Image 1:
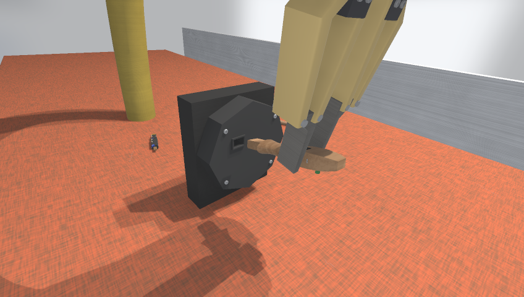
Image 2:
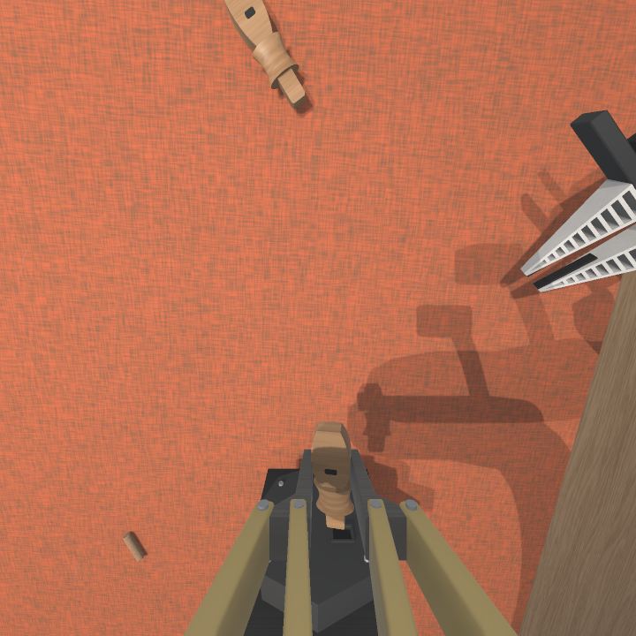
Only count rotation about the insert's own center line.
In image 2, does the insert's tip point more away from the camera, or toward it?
Away

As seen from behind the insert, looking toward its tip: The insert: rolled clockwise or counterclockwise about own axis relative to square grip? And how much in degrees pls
10° clockwise
